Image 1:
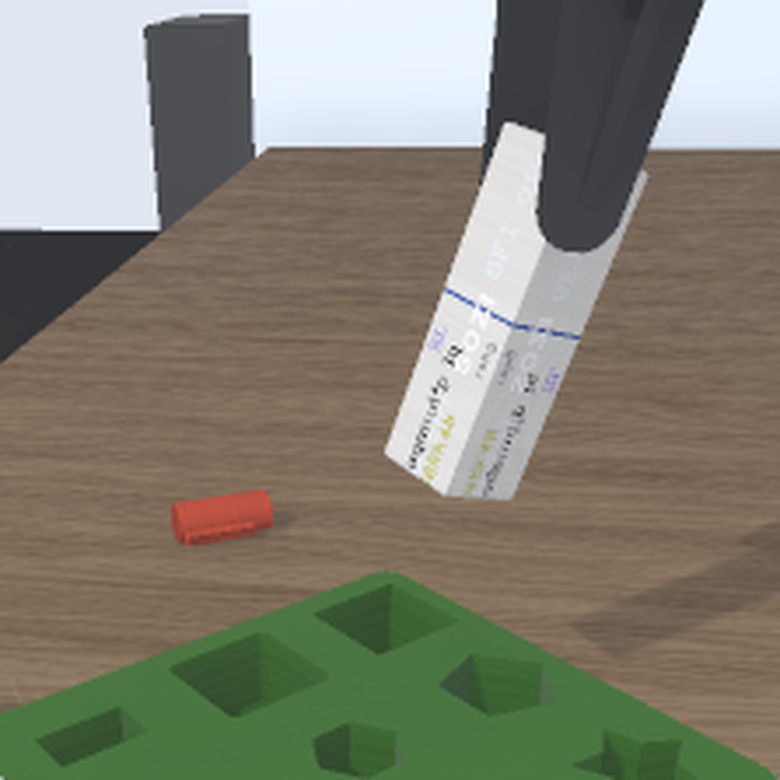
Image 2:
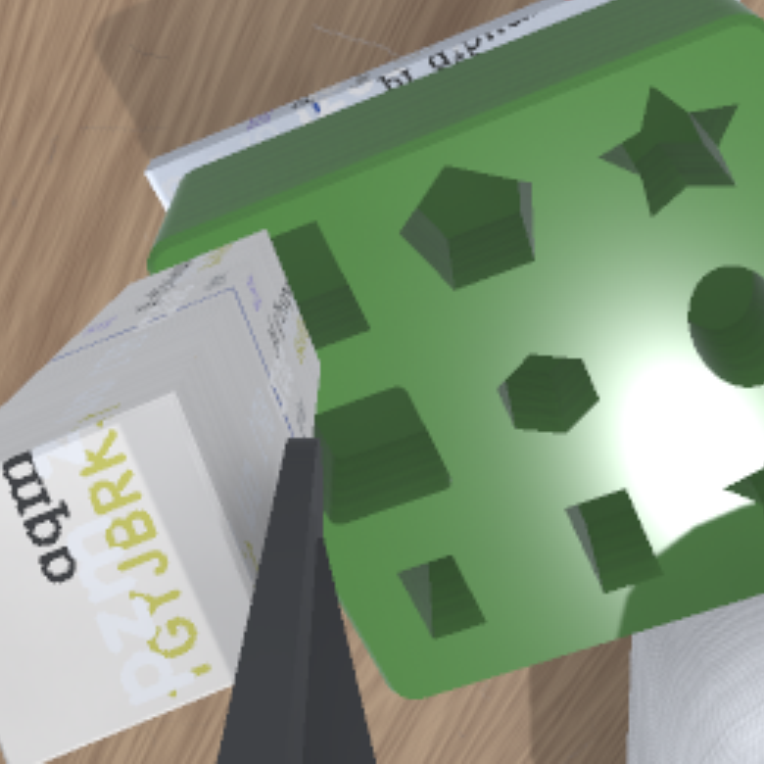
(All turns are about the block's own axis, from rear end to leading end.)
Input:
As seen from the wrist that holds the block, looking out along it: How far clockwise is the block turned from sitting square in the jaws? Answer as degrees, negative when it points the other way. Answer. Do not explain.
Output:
-21

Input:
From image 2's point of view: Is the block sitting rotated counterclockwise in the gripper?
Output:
yes
